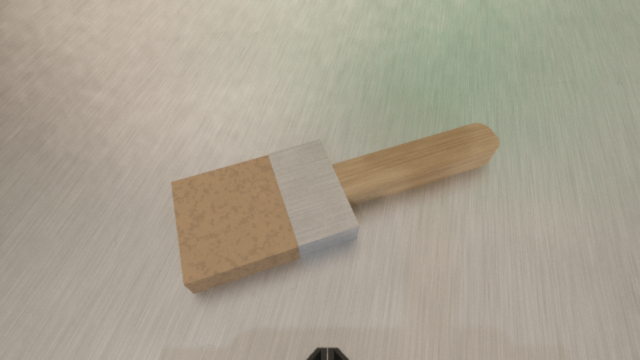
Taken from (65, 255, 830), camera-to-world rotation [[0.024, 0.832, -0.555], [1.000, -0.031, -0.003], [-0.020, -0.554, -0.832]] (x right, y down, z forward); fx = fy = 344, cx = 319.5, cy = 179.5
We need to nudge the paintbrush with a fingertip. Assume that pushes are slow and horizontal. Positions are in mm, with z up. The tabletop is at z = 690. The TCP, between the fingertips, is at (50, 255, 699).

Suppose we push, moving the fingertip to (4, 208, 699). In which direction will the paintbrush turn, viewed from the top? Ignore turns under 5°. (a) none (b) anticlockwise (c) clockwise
c
